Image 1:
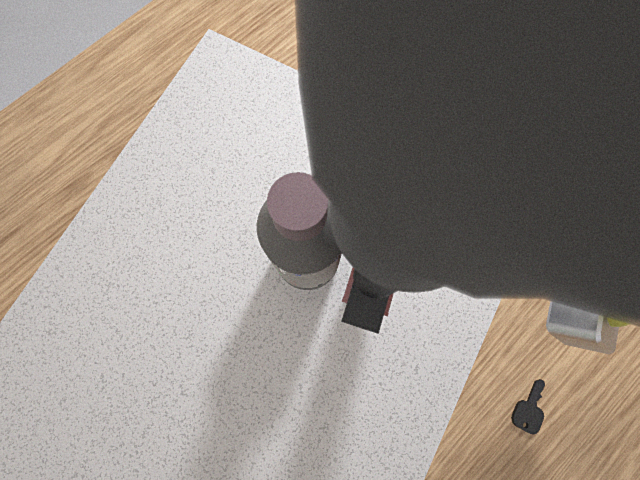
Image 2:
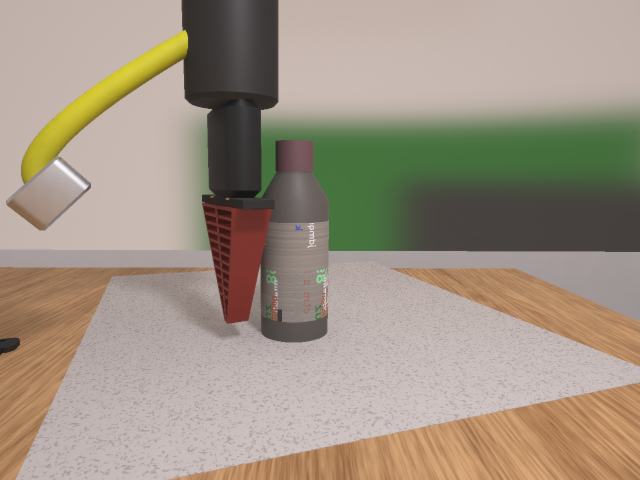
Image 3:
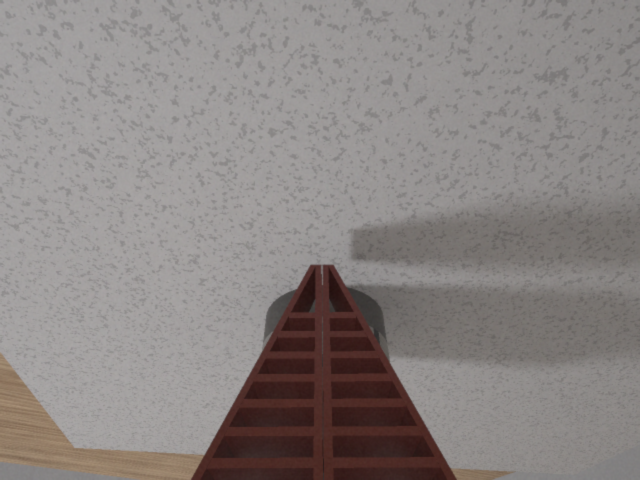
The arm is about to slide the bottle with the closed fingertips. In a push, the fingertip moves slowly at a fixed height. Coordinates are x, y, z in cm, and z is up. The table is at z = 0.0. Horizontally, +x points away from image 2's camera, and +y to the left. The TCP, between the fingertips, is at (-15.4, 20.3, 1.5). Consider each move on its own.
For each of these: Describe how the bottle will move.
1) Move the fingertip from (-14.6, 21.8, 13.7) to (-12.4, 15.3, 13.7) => It starts to tip over.
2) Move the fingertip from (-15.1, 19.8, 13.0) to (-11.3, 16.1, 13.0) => It starts to tip over.
